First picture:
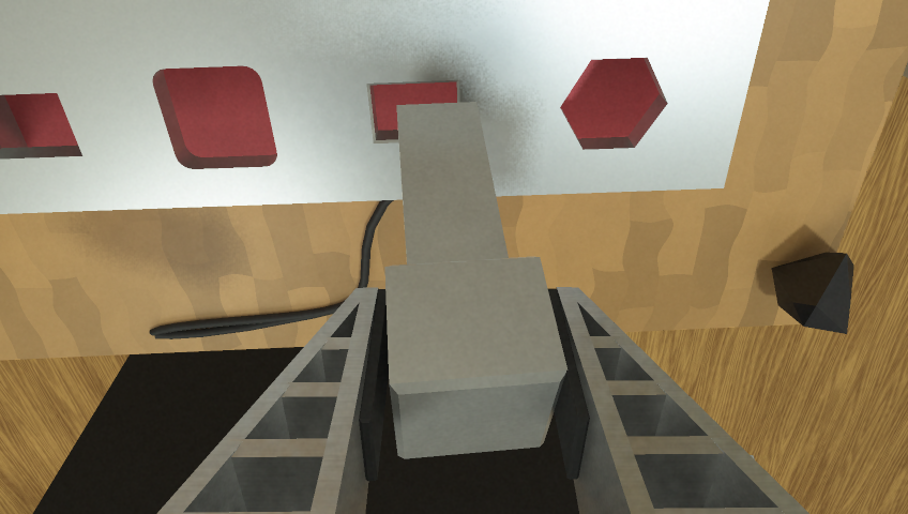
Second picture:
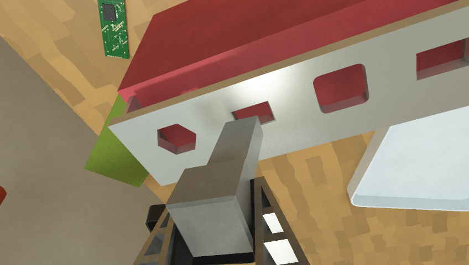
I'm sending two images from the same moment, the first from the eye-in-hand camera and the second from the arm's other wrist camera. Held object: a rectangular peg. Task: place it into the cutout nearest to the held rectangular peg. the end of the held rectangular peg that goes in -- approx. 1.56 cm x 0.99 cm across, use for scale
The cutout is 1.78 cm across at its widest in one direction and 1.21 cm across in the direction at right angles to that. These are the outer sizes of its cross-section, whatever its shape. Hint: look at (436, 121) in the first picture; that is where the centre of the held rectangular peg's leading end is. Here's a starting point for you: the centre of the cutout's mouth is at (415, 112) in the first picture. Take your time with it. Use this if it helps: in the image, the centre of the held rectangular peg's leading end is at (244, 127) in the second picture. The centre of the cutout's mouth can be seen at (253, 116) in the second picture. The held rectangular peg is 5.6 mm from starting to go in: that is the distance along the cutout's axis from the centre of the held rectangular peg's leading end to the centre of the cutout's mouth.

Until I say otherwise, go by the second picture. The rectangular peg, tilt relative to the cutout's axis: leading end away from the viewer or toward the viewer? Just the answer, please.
Away
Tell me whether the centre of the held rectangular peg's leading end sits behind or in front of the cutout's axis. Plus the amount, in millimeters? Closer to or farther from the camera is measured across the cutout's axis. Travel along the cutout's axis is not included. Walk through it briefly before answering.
The second picture: leading end at (244, 127), cutout at (253, 116)
The first picture: leading end at (436, 121), cutout at (415, 112)
Let g be the gap along the axis, d the offset away from the second picture's camera, and s the offset to the right in the second picture
s ≈ -4.2 mm
In the second picture it looks 4.7 mm out along the axis: 0.64 g + 0.77 d + 0.02 s = 4.7
In the first picture it looks 1.2 mm out along the axis: 0.36 g - 0.92 d - 0.14 s = 1.2
Solving: g = 5.6 mm, d = 1.5 mm
So: 1.5 mm behind
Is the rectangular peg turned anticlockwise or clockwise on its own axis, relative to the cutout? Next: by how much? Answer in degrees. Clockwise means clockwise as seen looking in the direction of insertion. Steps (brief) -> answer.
Across its leading end, its midline runs from (230, 130) to (259, 124)
Matched to the cutout, that would run from (231, 130) to (259, 123)
So it's rolled about 2° clockwise
So: 2° clockwise
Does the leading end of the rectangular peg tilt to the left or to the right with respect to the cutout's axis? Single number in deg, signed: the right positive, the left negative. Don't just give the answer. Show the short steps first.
Leading end at (244, 127)
50 mm back along its center line: (222, 197)
If it were straight, that would be at (247, 222)
The difference has a component of 23.3 px to the left
At about 2.92 px/mm, that's 23.3 / 2.92 = 8.0 mm
Its tail end leans asin(8.0 / 50) = 9° that way, so its leading end points to the right
So: +9
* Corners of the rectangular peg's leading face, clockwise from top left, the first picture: (400, 105), (472, 102), (470, 136), (402, 139)
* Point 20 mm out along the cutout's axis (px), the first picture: (410, 153)
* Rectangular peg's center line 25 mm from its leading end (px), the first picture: (448, 210)
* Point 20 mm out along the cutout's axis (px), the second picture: (255, 146)
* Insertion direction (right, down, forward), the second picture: [0.00, -0.68, 0.73]
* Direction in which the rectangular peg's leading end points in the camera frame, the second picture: [0.18, -0.48, 0.86]
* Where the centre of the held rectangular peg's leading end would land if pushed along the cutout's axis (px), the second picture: (244, 119)
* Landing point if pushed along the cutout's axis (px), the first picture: (436, 111)
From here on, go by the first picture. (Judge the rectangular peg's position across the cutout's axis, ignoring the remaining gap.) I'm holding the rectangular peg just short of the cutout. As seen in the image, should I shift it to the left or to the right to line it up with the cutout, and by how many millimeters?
To the left, 4.5 mm
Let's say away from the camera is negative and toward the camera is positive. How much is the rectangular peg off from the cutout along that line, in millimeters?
+0.7 mm
